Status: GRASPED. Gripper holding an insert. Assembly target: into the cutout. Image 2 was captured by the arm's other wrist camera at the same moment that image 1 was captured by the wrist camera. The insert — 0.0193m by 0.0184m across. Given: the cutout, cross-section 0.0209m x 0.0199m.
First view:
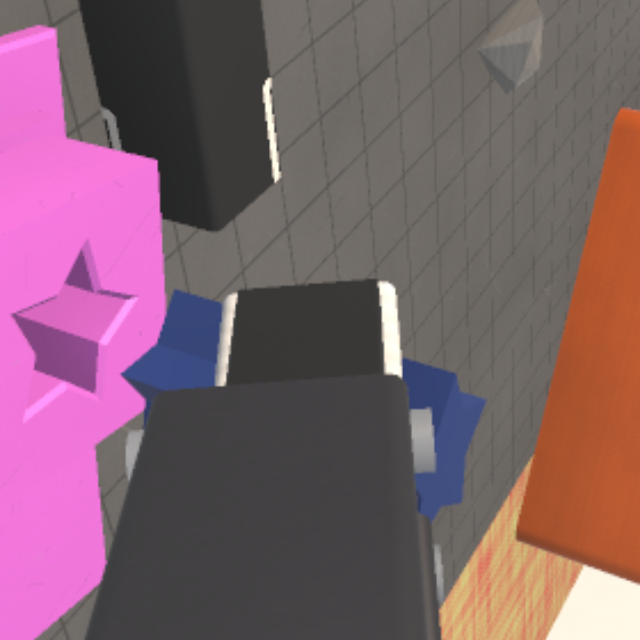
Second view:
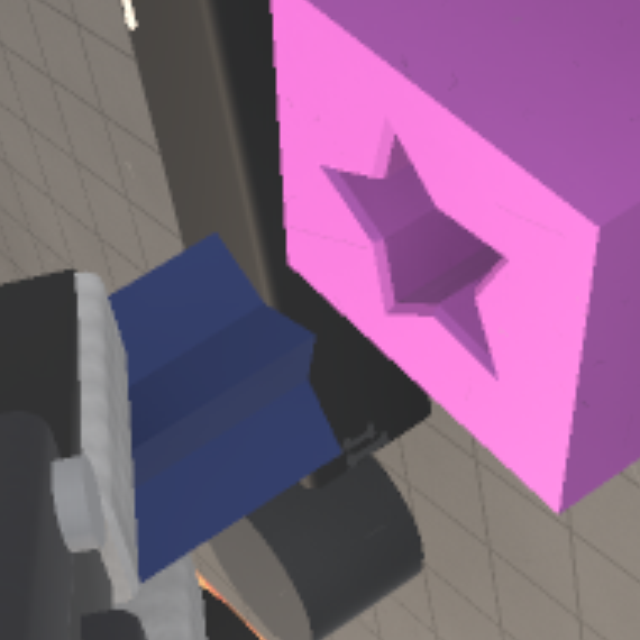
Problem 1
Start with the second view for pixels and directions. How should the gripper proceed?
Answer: Roll the insert 13° clockwise, as seen from its tail end. Then push it straight in.
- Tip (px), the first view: (173, 369)
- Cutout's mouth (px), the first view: (74, 335)
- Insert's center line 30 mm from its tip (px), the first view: (401, 445)
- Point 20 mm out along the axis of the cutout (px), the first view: (207, 380)
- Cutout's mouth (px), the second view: (416, 248)
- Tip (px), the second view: (264, 345)
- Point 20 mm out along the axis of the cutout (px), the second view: (214, 374)
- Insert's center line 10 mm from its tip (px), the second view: (158, 411)
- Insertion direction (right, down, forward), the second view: [0.83, -0.50, 0.26]
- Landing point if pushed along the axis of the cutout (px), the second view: (418, 250)
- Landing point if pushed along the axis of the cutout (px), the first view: (73, 335)
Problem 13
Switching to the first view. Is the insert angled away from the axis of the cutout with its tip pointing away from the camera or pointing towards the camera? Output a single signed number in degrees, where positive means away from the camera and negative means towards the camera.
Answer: 0
